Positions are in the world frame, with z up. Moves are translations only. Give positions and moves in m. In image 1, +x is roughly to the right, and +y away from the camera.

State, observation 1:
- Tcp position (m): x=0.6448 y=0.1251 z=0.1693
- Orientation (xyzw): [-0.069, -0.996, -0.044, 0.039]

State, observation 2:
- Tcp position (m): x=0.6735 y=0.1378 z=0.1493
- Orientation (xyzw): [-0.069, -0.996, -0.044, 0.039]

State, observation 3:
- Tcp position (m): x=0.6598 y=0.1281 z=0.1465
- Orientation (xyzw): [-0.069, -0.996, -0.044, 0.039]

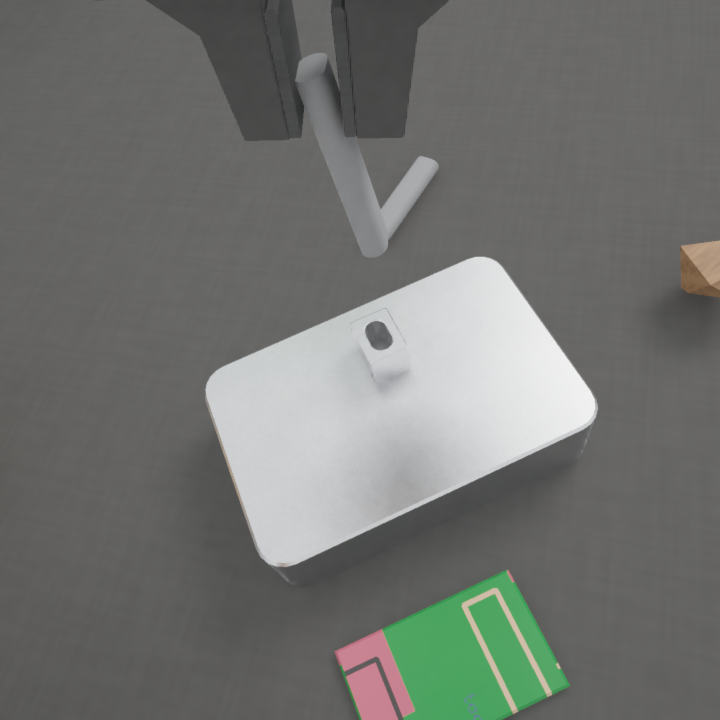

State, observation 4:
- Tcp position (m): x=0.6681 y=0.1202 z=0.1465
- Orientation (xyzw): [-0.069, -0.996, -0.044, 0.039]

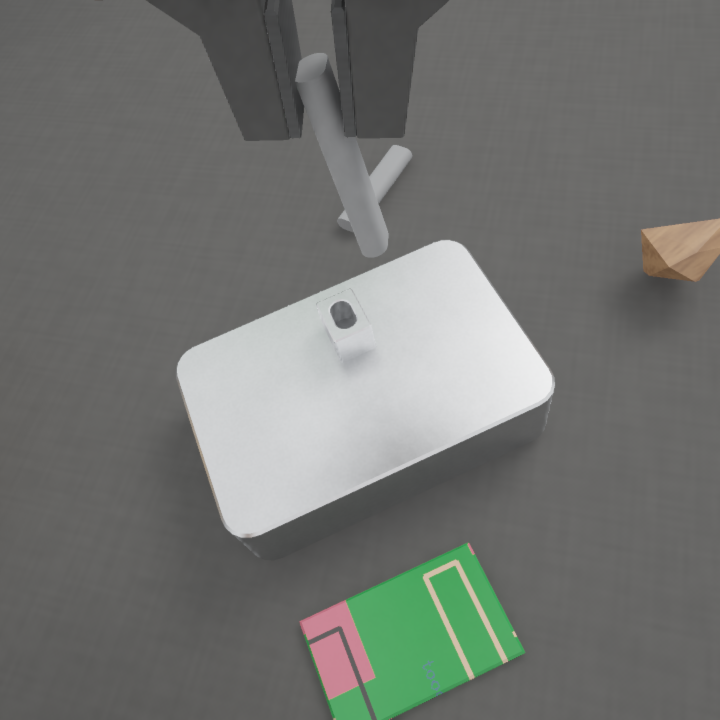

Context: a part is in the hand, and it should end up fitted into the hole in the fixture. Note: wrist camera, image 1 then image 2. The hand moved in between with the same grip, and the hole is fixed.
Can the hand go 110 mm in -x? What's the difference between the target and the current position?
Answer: x=-0.1100 y=0.0000 z=0.0000
